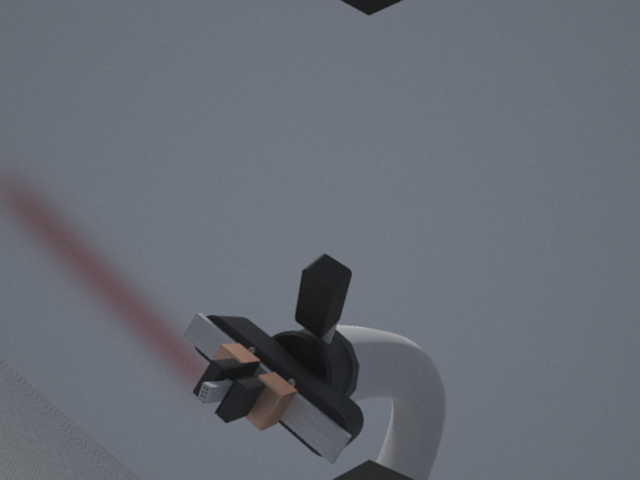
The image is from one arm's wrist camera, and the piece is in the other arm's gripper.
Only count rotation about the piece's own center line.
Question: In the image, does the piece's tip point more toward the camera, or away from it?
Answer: Toward

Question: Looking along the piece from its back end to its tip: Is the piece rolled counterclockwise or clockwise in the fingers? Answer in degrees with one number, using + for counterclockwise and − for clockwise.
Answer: -16

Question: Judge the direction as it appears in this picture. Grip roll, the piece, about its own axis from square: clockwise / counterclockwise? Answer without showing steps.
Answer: Counterclockwise

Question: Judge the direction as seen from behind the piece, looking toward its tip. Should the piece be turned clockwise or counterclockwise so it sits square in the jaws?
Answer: Counterclockwise

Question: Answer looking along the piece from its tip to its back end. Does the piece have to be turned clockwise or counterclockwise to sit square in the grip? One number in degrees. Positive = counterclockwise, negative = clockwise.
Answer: -16
